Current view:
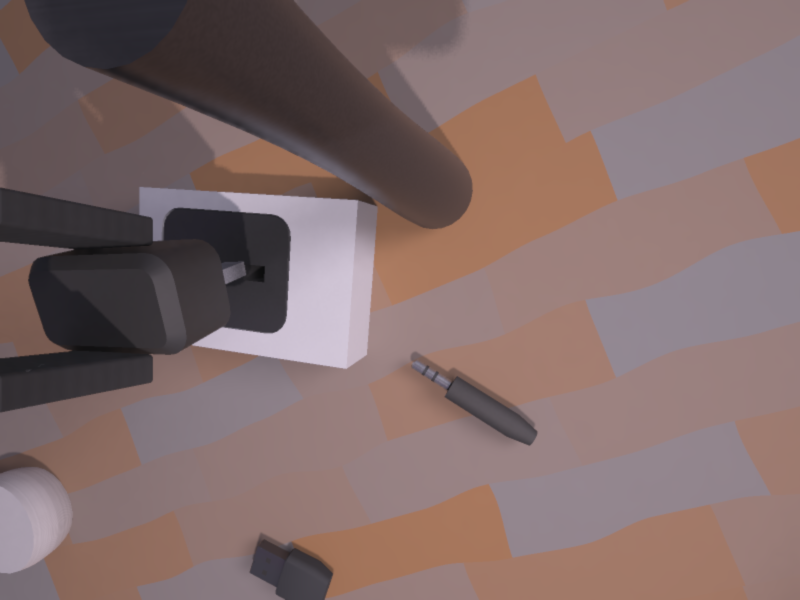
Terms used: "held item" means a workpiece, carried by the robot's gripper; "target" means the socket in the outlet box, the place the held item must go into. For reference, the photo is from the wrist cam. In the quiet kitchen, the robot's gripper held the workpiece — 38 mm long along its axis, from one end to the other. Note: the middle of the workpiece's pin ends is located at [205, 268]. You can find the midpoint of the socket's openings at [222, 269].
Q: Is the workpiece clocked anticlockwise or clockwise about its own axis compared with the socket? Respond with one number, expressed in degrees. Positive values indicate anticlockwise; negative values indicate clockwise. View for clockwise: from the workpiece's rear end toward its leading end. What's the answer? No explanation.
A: 7
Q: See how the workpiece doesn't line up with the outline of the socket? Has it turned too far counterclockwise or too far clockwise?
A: counterclockwise
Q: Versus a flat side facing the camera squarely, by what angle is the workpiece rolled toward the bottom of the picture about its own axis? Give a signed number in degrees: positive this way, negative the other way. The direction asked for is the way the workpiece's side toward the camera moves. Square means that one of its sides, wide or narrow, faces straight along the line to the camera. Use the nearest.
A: 16
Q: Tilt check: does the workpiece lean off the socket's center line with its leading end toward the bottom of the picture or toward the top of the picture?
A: Up
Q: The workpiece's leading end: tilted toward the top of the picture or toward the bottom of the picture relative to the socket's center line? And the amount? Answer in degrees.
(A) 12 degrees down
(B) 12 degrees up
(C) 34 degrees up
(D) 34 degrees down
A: B
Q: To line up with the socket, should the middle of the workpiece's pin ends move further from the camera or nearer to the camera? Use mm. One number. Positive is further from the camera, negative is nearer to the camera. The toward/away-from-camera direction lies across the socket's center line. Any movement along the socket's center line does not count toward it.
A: -1.9
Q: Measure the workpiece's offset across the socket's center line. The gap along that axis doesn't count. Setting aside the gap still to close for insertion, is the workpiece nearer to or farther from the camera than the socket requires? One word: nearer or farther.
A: farther
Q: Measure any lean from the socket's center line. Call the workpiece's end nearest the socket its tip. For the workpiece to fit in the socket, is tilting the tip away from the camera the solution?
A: Yes
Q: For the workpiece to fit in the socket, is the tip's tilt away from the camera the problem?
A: No
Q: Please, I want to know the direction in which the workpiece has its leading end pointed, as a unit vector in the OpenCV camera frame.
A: [0.26, -0.30, 0.92]
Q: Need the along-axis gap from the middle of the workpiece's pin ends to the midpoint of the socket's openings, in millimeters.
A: 5.9 mm
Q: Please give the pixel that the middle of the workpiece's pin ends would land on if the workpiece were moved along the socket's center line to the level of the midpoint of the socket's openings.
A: [217, 268]
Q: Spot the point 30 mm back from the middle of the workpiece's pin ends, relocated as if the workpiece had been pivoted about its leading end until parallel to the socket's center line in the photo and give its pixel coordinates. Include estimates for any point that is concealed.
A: [123, 273]
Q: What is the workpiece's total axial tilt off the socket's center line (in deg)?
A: 12 degrees
